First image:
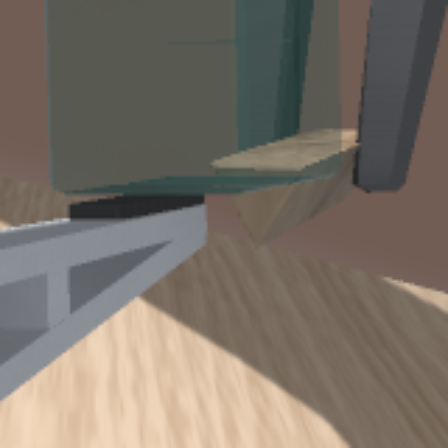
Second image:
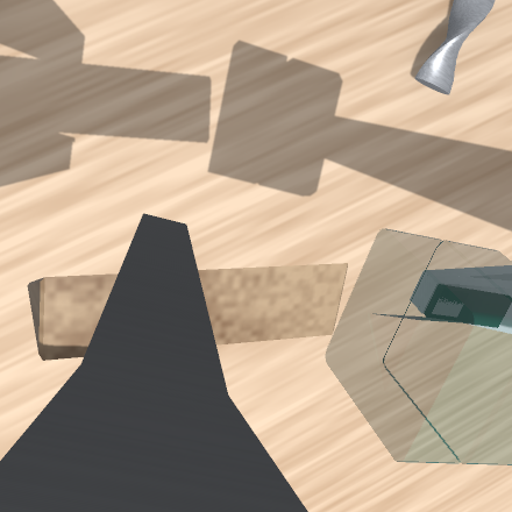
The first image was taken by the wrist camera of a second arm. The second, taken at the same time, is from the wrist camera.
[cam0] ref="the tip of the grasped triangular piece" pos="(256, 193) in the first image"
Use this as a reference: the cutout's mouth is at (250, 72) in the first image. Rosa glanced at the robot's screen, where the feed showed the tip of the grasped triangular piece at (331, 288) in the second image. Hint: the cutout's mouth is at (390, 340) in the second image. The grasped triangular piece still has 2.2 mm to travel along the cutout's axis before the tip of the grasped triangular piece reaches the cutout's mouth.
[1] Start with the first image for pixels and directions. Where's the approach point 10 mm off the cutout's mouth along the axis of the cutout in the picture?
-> (288, 71)

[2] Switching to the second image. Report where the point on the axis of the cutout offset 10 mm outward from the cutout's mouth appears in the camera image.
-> (332, 333)

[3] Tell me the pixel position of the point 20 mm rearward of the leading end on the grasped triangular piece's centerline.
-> (215, 296)

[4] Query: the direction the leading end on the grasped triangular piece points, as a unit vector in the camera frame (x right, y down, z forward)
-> [0.90, -0.07, 0.42]

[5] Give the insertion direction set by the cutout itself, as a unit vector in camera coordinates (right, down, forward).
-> [0.88, 0.11, 0.47]

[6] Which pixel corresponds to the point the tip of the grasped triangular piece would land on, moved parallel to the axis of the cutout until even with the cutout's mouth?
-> (343, 290)

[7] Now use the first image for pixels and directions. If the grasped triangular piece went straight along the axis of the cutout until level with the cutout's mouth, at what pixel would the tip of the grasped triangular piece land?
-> (247, 194)

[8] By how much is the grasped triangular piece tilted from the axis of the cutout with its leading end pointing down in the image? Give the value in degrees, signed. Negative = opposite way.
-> 3.7

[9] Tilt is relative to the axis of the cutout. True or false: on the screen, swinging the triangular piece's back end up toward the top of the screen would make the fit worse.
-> True

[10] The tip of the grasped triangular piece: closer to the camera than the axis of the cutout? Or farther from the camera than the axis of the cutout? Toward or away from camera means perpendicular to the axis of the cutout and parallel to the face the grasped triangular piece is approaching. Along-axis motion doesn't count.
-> farther

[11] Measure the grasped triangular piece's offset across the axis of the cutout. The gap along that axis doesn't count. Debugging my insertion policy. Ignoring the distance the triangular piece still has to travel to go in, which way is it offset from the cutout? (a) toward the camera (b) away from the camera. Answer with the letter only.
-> b

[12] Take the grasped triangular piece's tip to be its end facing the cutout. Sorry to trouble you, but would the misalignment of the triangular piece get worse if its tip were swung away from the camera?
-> No

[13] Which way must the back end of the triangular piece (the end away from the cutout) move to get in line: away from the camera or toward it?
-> Toward it

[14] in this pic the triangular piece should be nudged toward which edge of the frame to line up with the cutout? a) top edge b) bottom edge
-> a

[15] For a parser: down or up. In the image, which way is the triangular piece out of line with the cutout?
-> down

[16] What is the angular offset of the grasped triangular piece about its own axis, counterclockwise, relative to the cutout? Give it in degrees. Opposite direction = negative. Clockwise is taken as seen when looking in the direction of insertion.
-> 3.1

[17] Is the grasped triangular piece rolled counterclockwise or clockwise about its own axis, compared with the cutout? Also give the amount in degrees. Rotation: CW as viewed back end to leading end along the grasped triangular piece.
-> 3.1° counterclockwise
